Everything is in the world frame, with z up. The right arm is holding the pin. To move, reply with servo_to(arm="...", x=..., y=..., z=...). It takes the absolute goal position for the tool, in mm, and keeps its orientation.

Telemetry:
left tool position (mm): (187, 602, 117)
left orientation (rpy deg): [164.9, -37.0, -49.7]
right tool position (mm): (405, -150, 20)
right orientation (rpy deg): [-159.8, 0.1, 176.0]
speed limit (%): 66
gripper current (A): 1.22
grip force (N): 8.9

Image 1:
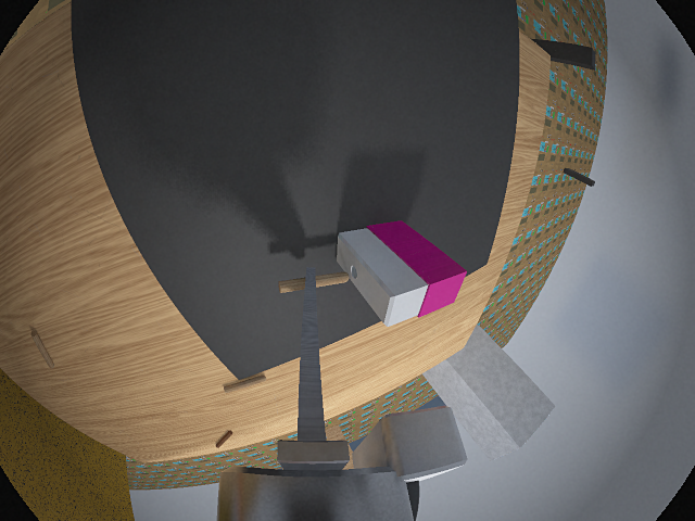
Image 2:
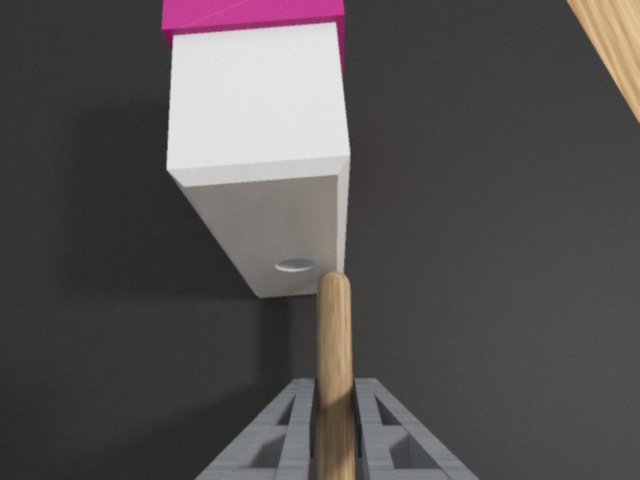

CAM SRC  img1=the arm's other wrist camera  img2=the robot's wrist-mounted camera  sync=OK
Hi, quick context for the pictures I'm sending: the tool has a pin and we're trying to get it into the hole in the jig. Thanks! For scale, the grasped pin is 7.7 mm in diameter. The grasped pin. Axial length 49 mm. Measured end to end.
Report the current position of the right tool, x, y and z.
(405, -150, 20)
